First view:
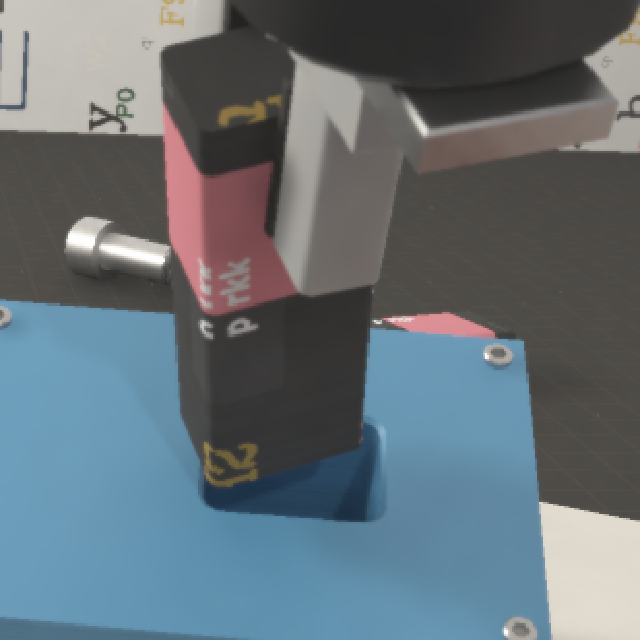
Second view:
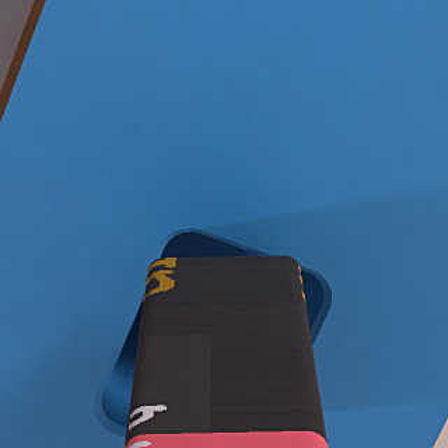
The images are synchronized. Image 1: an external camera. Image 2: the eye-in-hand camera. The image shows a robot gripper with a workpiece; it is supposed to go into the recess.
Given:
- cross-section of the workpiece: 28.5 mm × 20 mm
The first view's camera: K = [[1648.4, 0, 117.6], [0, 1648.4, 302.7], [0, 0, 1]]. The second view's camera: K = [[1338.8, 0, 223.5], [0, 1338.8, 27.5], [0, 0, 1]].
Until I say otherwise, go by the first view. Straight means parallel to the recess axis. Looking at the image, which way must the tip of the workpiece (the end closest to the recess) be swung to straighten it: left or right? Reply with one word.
left

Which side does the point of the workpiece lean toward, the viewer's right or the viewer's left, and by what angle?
The viewer's right, 3.5°

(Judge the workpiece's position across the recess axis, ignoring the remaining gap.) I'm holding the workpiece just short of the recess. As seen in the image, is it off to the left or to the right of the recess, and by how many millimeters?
To the left, 5.0 mm

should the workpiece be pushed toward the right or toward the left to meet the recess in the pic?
toward the right

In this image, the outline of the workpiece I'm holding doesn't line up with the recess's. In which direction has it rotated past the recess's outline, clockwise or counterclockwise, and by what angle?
Counterclockwise, 22.8°.

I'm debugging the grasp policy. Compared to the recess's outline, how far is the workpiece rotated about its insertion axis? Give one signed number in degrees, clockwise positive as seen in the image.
-22.8°

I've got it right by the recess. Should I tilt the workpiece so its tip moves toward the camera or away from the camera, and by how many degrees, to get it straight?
Tip toward the camera, 2.1°

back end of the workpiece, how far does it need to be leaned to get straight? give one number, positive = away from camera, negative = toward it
+2.1°
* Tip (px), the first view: (269, 427)
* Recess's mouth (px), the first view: (293, 462)
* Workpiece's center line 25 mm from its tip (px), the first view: (270, 335)
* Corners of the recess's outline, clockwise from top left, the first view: (210, 406), (380, 419), (382, 521), (201, 506)
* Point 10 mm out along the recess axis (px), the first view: (297, 427)
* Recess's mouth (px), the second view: (211, 353)
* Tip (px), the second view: (225, 357)
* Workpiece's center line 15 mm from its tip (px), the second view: (226, 413)
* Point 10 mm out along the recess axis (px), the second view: (211, 391)
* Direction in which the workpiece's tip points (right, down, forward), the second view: [0.00, -0.21, 0.98]
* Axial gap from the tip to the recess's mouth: 9.3 mm
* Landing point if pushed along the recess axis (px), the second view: (224, 323)
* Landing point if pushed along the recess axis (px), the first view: (266, 459)
